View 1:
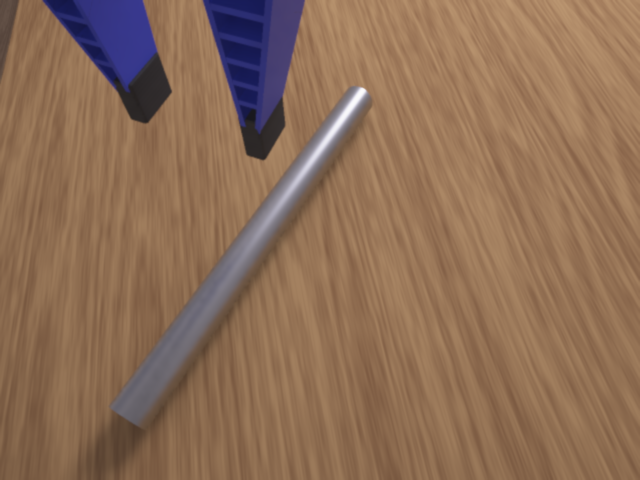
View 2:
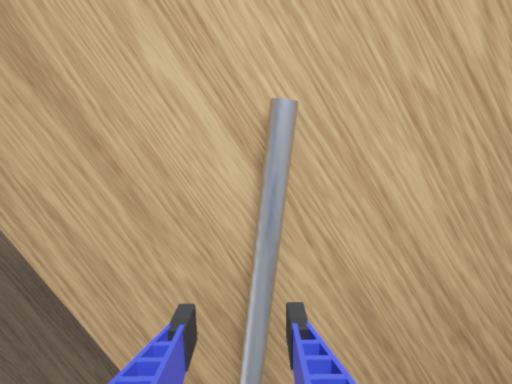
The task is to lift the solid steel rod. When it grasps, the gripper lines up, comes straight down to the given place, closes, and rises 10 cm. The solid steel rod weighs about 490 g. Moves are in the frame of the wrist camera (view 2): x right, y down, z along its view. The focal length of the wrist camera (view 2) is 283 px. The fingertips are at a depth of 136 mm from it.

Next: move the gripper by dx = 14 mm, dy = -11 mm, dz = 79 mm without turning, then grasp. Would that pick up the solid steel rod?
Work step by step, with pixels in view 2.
Open fingertips: (236, 259) and (293, 258)
Their height above the table: 6 mm
Way in: clear.
The fingers overlap it by 13 mm from their tips.
Width at the pads: 21 mm
Once gripped, the pads press on it about 5° from head-on.
Weight: about 490 g
Center of mass: (266, 253), 6 mm horizontally from the middle of where it's gripped
The pads can hold that.
Answer: Yes.

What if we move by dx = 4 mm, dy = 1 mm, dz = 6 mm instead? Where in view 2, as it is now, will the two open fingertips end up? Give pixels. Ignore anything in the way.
(207, 318) and (293, 317)

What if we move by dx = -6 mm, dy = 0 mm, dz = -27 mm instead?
(167, 353) and (278, 352)
